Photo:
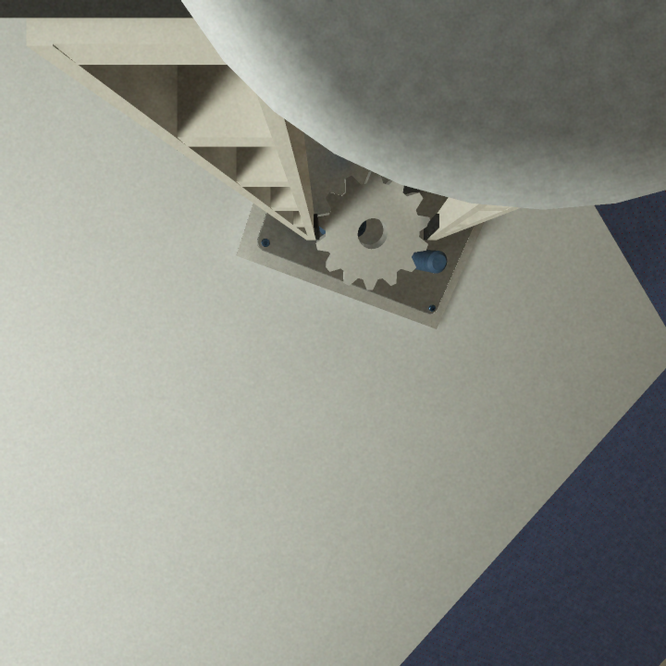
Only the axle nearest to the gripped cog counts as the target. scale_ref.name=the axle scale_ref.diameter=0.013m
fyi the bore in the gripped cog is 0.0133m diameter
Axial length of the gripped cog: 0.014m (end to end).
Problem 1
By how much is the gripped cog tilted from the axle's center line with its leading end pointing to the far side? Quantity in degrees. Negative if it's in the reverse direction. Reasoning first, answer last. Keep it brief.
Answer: Leading end at [369, 230]
10 mm back along its center line: [371, 233]
If it were straight, that would be at [377, 230]
The difference has a component of 5.5 px to the near side
At about 2.04 px/mm, that's 5.5 / 2.04 = 2.7 mm
Its back end leans asin(2.7 / 10) = 16° that way, so its leading end points to the far side
Answer: 16

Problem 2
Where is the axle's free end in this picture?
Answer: [356, 224]

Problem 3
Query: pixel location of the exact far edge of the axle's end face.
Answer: [364, 224]

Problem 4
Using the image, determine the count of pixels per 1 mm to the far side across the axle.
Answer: 1.8

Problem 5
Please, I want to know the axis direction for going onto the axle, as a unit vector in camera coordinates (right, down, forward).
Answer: [-0.27, -0.28, 0.92]

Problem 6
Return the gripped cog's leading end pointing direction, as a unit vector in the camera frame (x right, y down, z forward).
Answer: [0.00, -0.39, 0.92]

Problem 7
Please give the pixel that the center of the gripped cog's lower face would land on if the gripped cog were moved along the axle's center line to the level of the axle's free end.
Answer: [359, 230]
